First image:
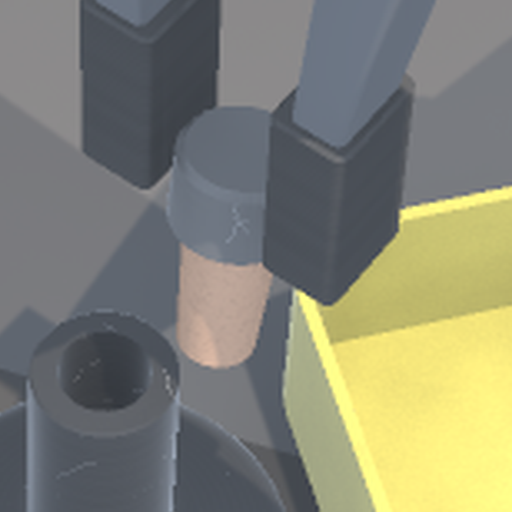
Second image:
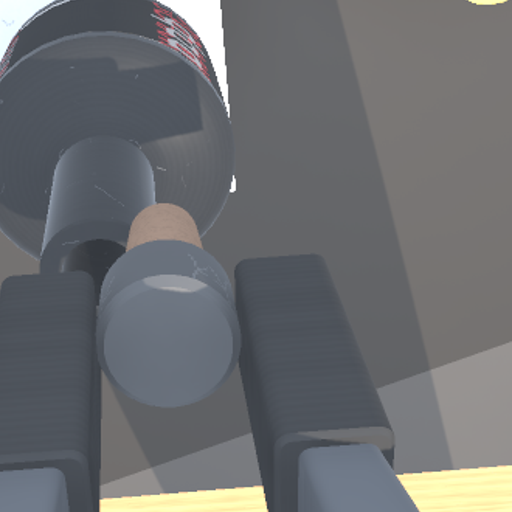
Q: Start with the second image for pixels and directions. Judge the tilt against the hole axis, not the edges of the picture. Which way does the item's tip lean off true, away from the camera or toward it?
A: Away
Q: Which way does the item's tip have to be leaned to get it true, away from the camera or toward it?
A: Toward
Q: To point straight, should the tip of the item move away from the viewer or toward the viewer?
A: toward
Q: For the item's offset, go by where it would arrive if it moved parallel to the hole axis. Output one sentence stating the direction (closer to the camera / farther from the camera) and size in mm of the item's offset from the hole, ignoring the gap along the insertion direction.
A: The item is 9.7 mm closer to the camera.
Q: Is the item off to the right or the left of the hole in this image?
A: The right
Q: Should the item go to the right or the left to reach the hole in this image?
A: The left
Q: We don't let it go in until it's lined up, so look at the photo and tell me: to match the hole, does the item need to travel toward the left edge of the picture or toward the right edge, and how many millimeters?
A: Toward the left edge, 9.6 mm
